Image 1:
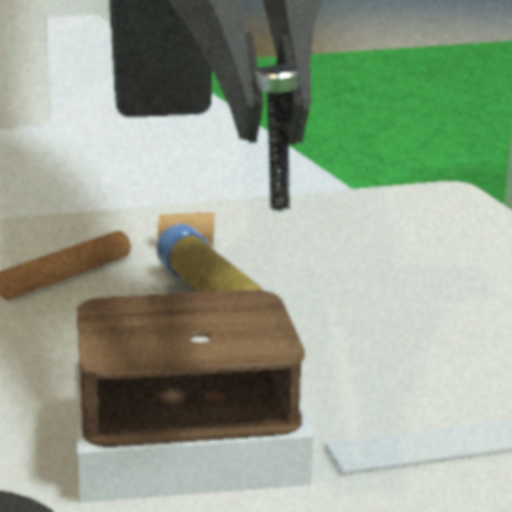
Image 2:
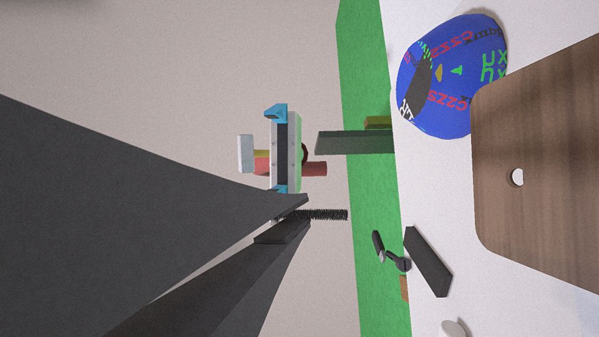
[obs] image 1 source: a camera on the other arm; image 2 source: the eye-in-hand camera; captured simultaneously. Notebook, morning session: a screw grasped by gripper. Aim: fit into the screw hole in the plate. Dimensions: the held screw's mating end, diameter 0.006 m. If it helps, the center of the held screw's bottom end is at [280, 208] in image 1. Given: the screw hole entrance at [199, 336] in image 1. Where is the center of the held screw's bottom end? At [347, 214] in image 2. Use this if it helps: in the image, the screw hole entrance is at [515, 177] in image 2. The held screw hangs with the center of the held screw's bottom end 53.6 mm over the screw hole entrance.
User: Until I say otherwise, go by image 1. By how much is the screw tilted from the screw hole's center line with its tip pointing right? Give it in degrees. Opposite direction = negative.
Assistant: 3
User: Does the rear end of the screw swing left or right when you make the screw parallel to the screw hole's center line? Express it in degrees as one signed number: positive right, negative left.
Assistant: 3
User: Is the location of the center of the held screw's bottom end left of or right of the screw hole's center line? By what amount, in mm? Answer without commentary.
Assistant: 22.5 mm right
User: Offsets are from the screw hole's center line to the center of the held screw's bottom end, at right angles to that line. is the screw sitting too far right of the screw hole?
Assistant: yes
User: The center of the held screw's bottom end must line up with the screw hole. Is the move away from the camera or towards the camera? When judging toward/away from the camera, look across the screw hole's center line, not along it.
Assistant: away
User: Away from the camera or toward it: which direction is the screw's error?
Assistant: Toward the camera.
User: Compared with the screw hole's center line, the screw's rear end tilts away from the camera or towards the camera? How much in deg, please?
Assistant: 1 degree towards
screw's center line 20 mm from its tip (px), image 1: [278, 136]
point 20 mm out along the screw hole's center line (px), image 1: [200, 277]
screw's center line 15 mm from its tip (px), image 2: [316, 214]
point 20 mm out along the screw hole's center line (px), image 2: [460, 178]
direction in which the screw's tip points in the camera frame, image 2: [1.00, 0.03, 0.02]
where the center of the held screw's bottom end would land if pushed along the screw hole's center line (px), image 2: [454, 211]
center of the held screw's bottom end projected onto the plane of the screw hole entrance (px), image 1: [274, 384]
